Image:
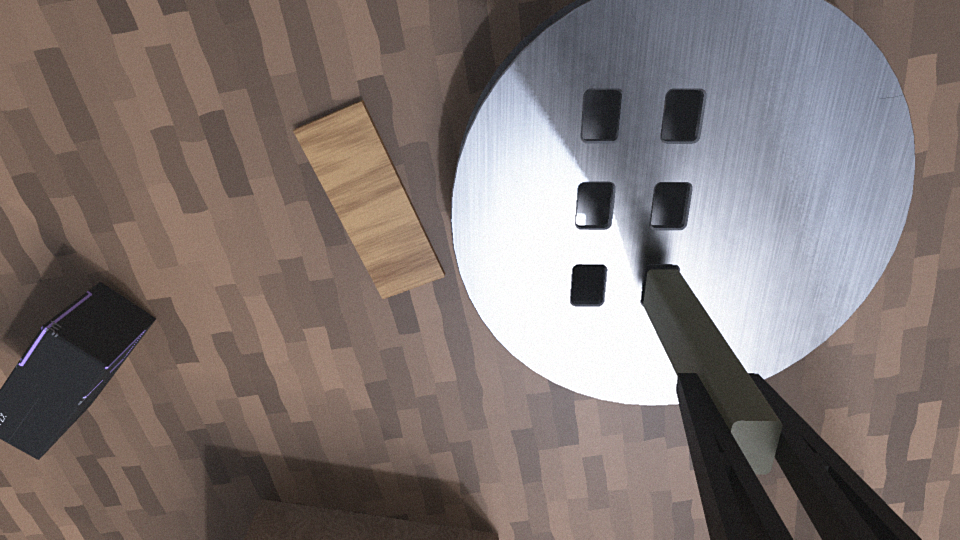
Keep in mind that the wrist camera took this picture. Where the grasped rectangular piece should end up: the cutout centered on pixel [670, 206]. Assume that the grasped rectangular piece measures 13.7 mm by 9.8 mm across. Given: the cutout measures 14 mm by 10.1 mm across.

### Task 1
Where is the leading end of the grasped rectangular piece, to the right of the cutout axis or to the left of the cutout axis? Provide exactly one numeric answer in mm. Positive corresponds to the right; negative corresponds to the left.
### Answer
-1
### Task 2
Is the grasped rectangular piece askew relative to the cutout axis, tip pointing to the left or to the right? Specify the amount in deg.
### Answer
left, 1°
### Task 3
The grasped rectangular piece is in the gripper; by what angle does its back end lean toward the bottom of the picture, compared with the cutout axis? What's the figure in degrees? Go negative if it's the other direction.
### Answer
0
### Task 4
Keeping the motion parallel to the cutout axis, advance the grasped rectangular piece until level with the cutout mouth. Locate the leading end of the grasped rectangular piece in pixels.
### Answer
(655, 280)
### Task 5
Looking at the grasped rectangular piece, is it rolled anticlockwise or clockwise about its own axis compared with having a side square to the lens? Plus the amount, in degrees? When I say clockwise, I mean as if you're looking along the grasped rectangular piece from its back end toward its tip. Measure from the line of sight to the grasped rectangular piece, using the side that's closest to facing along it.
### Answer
clockwise, 32°
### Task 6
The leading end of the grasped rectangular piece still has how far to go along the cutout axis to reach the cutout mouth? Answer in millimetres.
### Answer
7 mm
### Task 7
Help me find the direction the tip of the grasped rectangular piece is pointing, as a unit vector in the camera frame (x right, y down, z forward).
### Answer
[0.01, -0.42, 0.91]
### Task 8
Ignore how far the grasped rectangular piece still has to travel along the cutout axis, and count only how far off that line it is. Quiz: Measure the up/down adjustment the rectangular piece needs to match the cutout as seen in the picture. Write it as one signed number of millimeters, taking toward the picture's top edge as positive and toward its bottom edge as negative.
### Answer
+24 mm
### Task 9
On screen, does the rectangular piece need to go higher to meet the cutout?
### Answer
Yes
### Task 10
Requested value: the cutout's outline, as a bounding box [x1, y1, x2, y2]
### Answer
[650, 183, 691, 228]
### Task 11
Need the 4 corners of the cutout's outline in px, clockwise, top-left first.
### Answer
(656, 183), (691, 183), (684, 228), (650, 228)
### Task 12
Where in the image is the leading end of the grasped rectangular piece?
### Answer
(661, 289)
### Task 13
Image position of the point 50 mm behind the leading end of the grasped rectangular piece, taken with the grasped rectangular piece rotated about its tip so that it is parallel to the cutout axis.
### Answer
(715, 389)
